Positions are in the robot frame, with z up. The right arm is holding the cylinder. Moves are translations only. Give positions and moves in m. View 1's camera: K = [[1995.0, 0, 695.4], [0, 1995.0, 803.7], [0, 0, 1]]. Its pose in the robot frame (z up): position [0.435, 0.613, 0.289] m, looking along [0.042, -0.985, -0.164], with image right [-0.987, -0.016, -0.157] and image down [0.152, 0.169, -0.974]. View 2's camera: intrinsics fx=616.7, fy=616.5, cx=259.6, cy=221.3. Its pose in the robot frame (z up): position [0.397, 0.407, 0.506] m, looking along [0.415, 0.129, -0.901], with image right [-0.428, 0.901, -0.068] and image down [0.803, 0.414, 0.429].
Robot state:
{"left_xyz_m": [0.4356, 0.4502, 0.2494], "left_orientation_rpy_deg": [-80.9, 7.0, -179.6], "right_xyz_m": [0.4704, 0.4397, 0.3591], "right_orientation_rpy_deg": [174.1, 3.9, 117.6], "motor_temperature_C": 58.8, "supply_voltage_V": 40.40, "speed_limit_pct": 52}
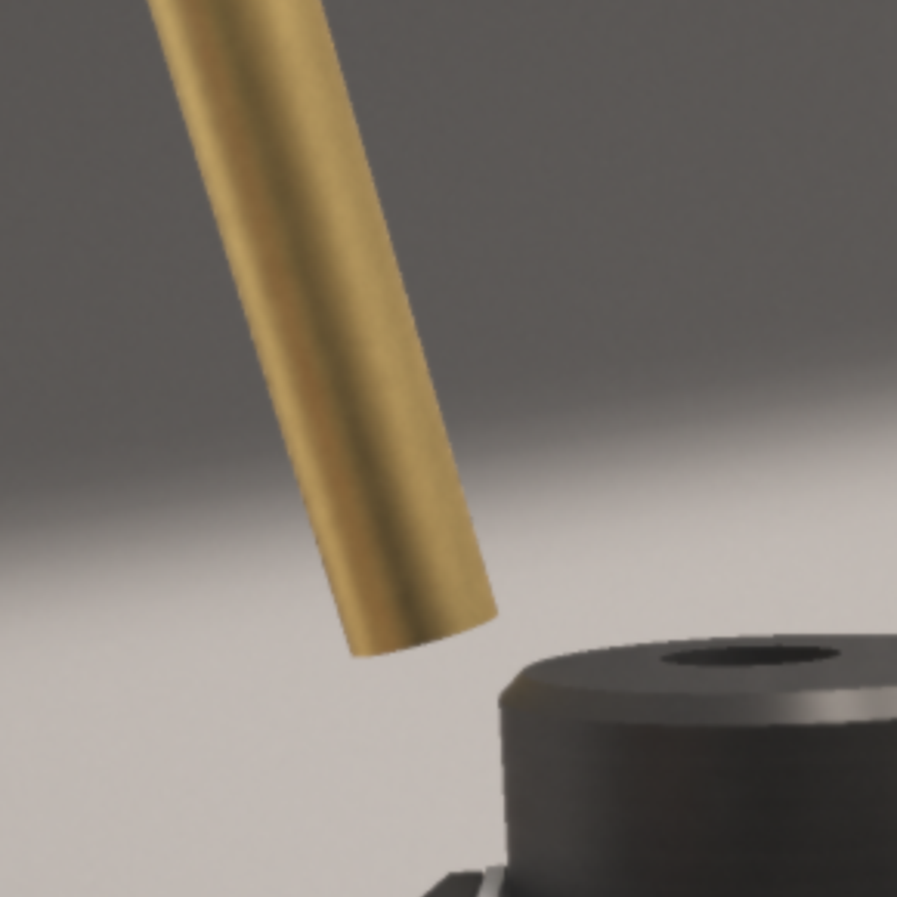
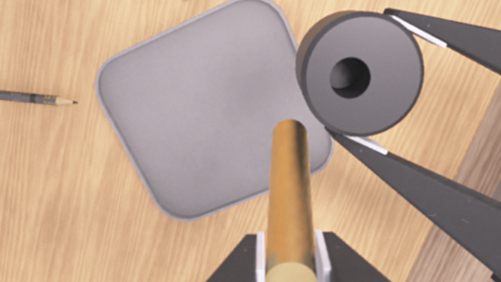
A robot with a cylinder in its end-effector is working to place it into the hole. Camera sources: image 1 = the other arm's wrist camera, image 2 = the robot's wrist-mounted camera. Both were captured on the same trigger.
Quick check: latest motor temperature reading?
58.8 C
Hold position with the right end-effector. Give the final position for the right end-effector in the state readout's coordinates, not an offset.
[0.4704, 0.4397, 0.3591]
